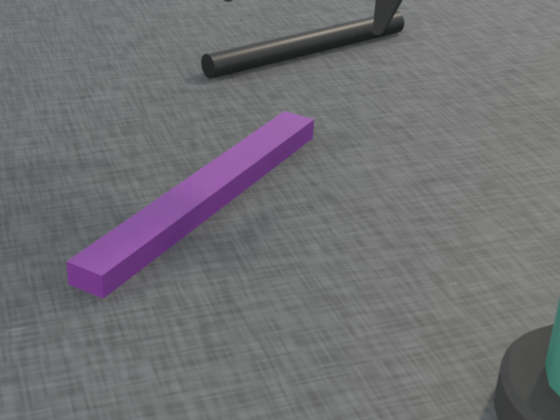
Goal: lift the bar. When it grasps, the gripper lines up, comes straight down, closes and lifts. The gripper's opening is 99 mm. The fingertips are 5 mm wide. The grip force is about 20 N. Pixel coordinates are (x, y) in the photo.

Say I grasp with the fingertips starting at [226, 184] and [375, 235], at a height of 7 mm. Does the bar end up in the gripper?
No.
